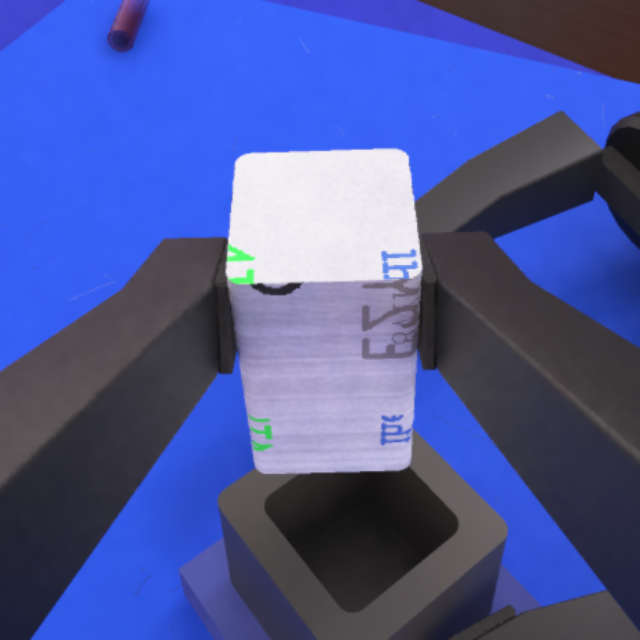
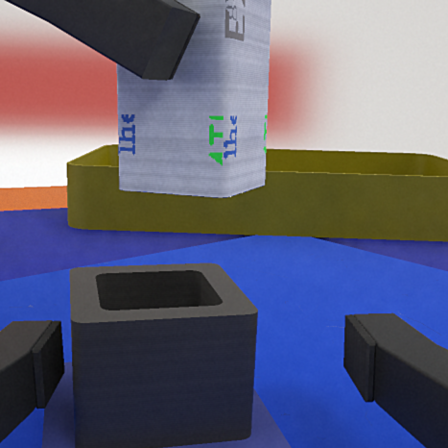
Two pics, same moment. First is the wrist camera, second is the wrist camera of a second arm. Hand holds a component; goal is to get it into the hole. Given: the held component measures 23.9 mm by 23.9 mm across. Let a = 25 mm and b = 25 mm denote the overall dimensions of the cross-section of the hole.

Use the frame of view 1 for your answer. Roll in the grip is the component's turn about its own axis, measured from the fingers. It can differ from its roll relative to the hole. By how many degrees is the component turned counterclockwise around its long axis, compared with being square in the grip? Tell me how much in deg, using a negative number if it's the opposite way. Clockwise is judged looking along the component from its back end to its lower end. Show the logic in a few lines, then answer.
Across its lower end, its midline runs from (256, 406) to (405, 401)
Square in the fingers, that would run from (256, 406) to (405, 401)
So it's rolled about 0°
=> 0
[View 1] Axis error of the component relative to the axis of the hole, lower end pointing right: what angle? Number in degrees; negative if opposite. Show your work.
Lower end at (331, 403)
30 mm back along its center line: (325, 280)
If it were straight, that would be at (328, 276)
The difference has a component of 3.1 px left
At about 7.17 px/mm, that's 3.1 / 7.17 = 0.4 mm
Its back end leans asin(0.4 / 30) = 1° that way, so its lower end points right
=> 1
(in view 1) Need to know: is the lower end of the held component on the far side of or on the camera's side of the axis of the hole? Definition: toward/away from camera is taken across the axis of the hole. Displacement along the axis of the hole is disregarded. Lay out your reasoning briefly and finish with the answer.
View 1: lower end at (331, 403), hole at (360, 514)
View 2: lower end at (194, 187), hole at (155, 288)
Let g be the gap along the axis, d the offset away from view 1's camera, and s the offset to the right in view 1
s ≈ -4.8 mm
In view 1 it looks 16.3 mm out along the axis: 0.49 g + 0.87 d + 0.03 s = 16.3
In view 2 it looks 21.2 mm out along the axis: 0.95 g - 0.16 d - 0.27 s = 21.2
Solving: g = 22.0 mm, d = 6.5 mm
=> far side
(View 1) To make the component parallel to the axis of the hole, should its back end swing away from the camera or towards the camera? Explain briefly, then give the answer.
If it were straight, the component would be seen about 35° from end-on
It's seen about 34° from end-on
Its back end leans 35 - 34 = 1° towards the camera, so its lower end points away from the camera
=> away
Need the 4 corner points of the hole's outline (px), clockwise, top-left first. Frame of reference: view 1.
(257, 502), (369, 424), (465, 525), (349, 620)
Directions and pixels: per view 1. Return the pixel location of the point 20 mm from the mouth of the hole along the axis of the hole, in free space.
(361, 447)
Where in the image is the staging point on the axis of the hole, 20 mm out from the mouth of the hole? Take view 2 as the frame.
(156, 196)
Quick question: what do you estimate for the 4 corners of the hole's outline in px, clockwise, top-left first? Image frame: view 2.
(94, 273), (199, 269), (225, 305), (100, 311)
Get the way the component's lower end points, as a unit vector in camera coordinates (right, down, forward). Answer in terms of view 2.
[-0.01, 0.97, 0.25]
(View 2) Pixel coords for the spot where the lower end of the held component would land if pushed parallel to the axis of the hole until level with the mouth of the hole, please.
(192, 287)
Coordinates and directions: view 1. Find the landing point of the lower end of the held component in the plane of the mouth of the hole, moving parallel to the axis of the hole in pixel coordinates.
(332, 479)
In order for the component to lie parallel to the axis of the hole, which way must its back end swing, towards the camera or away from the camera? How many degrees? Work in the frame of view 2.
towards, 1 deg
